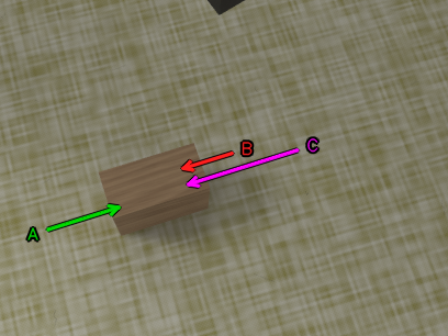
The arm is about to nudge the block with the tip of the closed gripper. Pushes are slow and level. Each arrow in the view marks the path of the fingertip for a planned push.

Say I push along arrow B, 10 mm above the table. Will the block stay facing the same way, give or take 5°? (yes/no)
no

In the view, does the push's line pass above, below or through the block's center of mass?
Above it

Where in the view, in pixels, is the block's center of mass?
(156, 191)

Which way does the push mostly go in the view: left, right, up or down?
left
